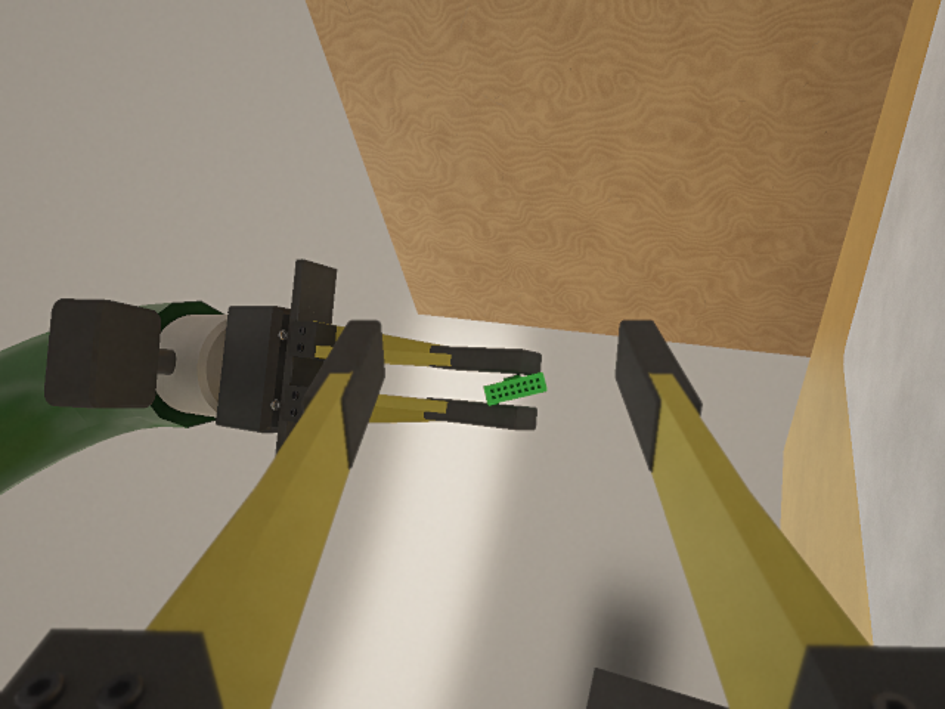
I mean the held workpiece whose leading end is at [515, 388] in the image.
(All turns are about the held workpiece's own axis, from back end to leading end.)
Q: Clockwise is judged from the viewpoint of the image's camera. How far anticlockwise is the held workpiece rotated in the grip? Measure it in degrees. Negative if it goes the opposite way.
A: +18.5
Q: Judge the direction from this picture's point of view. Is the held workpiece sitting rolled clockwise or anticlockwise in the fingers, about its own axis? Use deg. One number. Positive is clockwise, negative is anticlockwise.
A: -18.5
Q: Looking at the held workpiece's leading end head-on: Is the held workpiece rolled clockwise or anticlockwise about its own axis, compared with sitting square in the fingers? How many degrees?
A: anticlockwise, 18.5°
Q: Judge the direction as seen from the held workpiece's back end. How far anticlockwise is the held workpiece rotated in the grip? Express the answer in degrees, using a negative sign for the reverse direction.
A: -18.5
